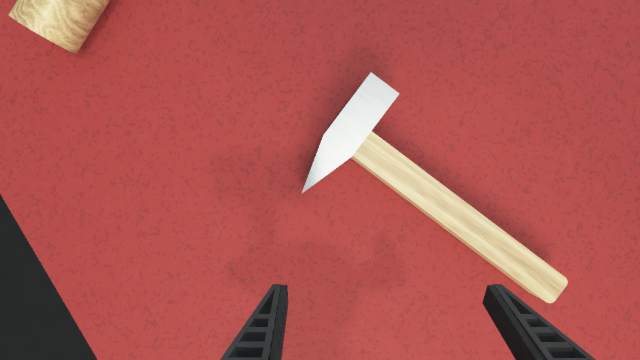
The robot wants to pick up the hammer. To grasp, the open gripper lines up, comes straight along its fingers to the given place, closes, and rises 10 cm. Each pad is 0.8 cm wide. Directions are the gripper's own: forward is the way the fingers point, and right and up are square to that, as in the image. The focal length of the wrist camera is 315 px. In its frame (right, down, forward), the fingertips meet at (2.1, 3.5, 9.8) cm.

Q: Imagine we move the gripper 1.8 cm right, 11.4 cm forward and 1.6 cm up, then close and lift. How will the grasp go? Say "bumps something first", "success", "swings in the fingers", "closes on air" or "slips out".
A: bumps something first

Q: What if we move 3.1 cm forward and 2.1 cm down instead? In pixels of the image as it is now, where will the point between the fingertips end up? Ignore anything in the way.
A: (368, 275)

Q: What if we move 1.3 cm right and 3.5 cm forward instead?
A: (401, 229)

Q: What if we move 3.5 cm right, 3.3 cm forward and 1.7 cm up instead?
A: (465, 194)

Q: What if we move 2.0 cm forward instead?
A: (375, 252)

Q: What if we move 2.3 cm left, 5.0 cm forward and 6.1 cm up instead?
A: (312, 69)

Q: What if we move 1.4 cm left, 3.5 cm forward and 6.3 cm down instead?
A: (333, 334)

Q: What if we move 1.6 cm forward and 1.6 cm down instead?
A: (374, 292)

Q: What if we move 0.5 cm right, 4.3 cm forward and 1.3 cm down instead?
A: (376, 243)
